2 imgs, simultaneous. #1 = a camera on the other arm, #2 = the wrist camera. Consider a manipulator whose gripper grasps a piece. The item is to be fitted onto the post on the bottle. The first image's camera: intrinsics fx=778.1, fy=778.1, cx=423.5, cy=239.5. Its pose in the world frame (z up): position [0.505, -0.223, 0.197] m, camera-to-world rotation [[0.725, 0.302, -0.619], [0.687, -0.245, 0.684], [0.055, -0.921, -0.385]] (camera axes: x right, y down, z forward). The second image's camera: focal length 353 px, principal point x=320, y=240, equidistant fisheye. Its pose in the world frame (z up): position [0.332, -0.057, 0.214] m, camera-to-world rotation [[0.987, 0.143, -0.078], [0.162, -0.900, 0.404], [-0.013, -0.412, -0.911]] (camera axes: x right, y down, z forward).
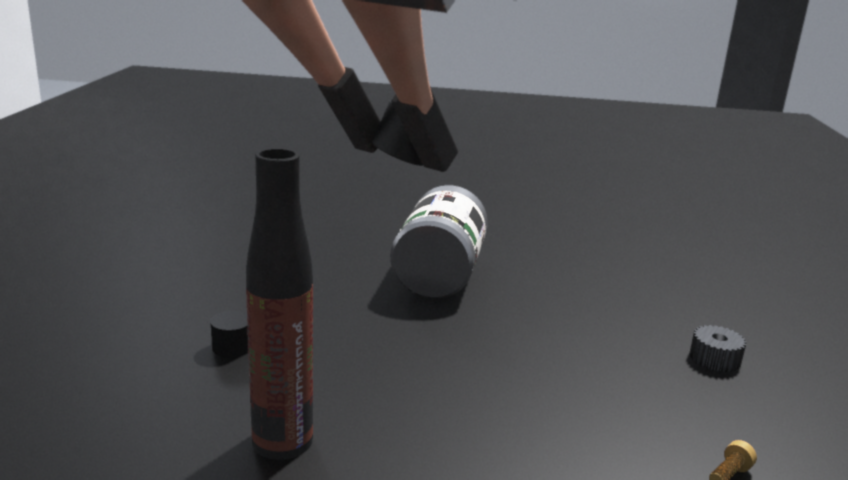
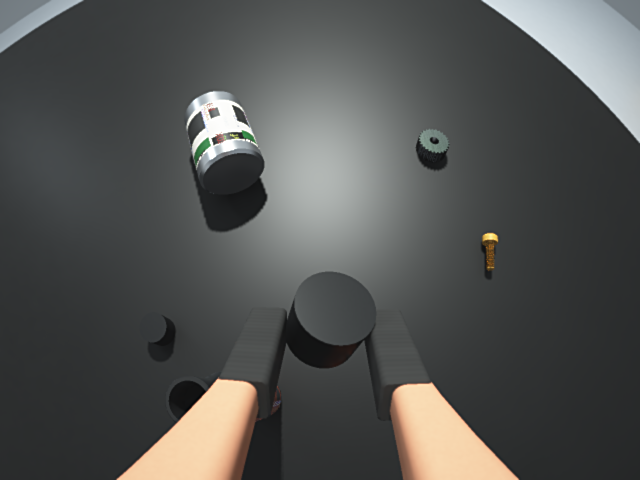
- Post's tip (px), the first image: x=277, y=153
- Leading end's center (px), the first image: x=398, y=153
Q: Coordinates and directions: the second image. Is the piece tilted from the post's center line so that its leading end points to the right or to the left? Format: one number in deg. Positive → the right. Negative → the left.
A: -14
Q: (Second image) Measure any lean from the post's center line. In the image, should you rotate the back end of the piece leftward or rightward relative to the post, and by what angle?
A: Leftward, 14°
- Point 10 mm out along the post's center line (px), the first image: x=276, y=125
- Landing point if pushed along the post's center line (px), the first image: x=397, y=163
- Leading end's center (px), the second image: x=321, y=334
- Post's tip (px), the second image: x=188, y=401
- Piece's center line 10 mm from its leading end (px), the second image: x=330, y=316
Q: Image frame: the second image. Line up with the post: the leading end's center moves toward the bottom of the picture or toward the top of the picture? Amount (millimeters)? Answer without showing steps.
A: 19.8 mm down
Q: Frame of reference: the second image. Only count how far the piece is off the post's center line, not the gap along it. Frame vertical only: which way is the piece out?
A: Toward the top
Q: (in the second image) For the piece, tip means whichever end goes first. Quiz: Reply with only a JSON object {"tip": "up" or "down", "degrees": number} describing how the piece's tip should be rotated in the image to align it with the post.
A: {"tip": "up", "degrees": 16}
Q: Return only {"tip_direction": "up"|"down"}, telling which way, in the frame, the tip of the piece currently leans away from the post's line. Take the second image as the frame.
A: {"tip_direction": "down"}
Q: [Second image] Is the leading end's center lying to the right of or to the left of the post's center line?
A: Right
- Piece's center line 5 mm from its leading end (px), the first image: x=404, y=140
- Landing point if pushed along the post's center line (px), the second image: x=321, y=336
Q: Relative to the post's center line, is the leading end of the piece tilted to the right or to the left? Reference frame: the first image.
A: Left
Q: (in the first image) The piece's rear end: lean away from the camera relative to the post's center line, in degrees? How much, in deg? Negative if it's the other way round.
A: 4
